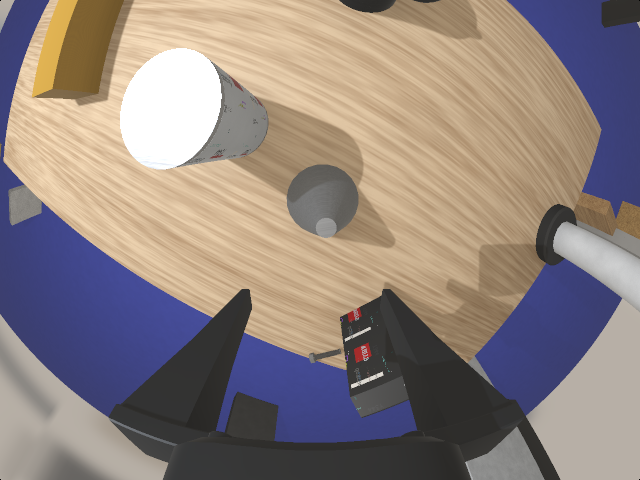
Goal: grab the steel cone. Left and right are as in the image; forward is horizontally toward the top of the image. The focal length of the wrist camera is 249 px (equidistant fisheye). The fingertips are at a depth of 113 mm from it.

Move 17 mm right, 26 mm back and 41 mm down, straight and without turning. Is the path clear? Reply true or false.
true

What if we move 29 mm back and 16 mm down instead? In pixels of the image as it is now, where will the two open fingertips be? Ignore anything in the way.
[263, 323] and [369, 323]

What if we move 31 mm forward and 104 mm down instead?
[278, 194] and [353, 194]

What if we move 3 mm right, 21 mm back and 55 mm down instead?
[277, 279] and [364, 279]

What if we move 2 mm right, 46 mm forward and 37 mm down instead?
[263, 189] and [376, 189]
